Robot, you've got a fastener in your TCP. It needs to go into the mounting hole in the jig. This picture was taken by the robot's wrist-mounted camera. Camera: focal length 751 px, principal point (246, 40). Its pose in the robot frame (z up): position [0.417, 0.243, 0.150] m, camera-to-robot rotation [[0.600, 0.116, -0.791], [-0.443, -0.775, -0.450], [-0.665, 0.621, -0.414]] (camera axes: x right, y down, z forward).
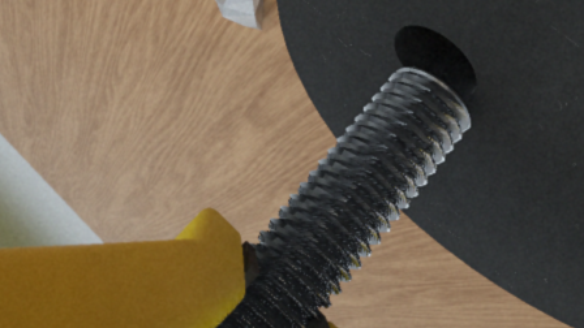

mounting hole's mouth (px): (433, 62)
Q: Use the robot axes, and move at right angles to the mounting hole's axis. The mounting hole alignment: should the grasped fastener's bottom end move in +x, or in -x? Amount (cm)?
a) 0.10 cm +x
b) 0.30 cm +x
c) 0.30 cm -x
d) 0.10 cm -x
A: d
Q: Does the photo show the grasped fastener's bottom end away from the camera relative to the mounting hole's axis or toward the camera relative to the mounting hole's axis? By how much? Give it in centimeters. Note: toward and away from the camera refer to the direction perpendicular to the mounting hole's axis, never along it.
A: away, 0.22 cm
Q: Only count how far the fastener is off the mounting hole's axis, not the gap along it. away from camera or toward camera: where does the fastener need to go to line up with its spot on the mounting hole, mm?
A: toward camera, 2.2 mm
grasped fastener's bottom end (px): (433, 96)
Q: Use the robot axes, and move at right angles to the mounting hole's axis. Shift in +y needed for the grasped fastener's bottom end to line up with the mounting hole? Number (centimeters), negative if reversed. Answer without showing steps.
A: +0.43
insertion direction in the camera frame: [0.67, -0.62, 0.41]
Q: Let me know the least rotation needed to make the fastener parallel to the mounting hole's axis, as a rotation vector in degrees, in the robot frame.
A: [-4, 2, 0]
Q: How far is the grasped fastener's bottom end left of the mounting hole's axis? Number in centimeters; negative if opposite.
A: -0.38
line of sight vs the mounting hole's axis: 57 degrees
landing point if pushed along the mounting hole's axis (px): (446, 81)
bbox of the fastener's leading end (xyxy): [399, 66, 470, 125]
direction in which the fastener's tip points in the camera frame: [0.65, -0.67, 0.35]
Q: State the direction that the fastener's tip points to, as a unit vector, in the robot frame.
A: [0.04, 0.08, -1.00]
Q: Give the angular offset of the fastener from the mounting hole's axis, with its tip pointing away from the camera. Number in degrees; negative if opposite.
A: -5
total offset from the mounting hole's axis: 0.44 cm
